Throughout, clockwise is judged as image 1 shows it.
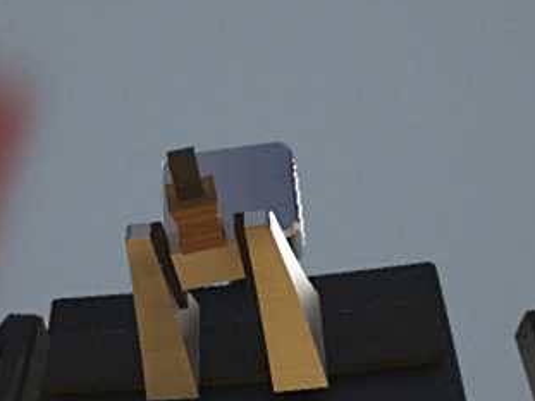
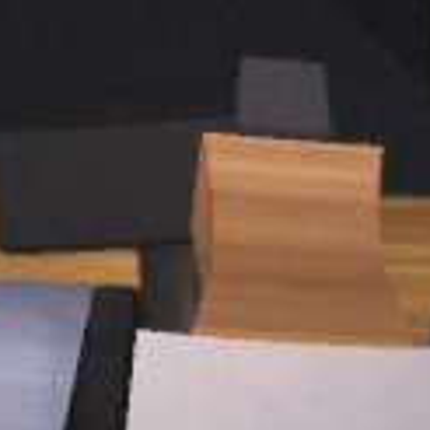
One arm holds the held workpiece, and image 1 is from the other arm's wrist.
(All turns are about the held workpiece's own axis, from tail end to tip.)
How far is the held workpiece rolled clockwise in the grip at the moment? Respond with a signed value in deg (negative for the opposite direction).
-8
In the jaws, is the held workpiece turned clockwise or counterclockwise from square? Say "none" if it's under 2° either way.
Counterclockwise
